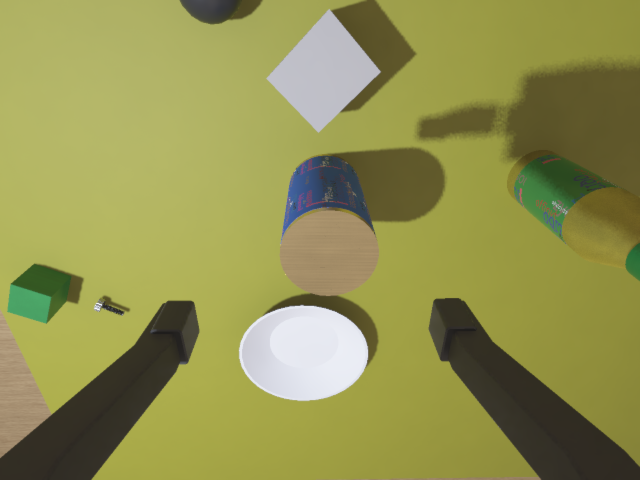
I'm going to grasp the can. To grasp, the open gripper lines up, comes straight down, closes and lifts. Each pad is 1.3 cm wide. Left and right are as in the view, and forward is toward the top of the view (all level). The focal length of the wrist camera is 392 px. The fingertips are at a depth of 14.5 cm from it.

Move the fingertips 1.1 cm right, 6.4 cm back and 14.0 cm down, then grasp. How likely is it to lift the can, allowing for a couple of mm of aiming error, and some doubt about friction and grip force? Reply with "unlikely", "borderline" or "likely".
borderline

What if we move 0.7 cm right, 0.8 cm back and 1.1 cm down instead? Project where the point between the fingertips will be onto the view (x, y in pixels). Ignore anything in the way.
(331, 311)

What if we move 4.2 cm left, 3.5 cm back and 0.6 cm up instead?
(210, 395)
